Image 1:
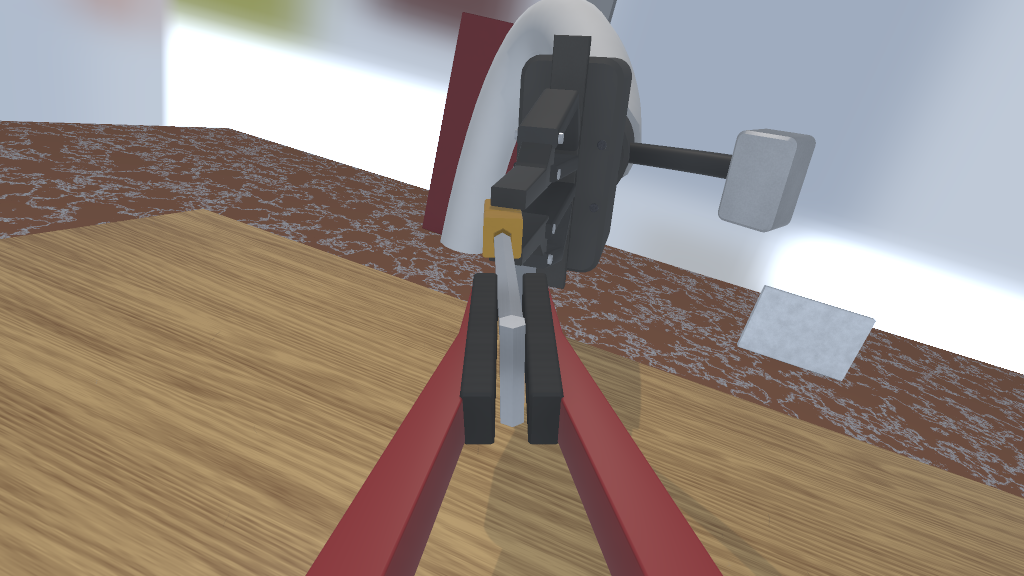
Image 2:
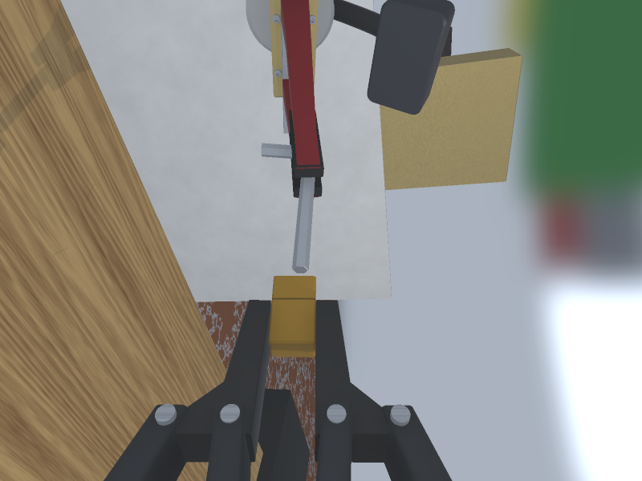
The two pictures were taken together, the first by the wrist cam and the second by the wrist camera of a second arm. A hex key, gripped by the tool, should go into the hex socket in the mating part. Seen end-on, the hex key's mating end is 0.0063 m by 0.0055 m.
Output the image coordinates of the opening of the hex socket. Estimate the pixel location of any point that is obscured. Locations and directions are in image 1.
[502, 238]

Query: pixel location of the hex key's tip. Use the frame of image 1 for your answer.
[502, 241]

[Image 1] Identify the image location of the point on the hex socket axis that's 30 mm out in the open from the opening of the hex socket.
[504, 273]

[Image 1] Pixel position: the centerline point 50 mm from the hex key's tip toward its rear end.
[509, 305]

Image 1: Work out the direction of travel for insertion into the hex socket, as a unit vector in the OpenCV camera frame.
[-0.03, -0.44, 0.90]

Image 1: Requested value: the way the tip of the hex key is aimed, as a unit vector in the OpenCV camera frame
[-0.04, -0.40, 0.91]

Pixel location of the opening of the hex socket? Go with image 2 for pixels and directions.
[295, 285]

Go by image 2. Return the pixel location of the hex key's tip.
[300, 270]

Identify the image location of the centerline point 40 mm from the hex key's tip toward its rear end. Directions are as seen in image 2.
[306, 191]

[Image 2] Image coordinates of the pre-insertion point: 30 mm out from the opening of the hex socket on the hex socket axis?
[298, 221]

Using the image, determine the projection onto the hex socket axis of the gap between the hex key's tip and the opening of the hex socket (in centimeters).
0.7 cm

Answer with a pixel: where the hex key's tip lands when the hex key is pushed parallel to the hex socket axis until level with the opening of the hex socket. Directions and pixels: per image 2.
[299, 286]

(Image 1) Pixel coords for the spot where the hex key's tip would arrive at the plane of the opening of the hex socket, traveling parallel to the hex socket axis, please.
[501, 234]

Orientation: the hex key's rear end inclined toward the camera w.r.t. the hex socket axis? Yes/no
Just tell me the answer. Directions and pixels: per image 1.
yes

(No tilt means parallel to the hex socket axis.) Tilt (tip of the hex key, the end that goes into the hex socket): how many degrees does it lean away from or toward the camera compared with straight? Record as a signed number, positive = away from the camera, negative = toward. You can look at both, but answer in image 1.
2.2°

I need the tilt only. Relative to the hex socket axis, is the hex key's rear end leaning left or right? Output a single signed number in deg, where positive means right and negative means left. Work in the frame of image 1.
0.9

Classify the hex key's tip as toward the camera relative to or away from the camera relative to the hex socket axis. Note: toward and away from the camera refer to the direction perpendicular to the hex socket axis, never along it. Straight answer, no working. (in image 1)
toward
